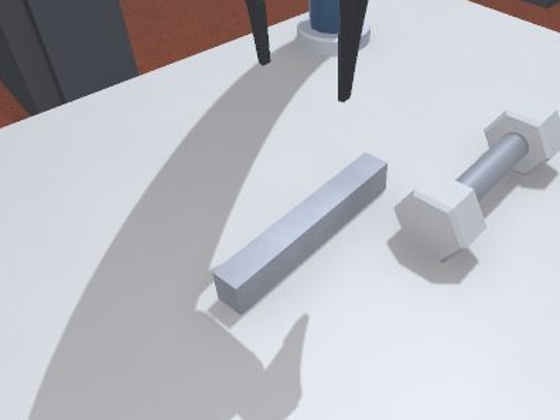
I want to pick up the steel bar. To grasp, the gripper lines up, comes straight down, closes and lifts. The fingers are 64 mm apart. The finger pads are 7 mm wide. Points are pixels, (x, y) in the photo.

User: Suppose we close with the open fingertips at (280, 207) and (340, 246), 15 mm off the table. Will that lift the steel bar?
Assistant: Yes
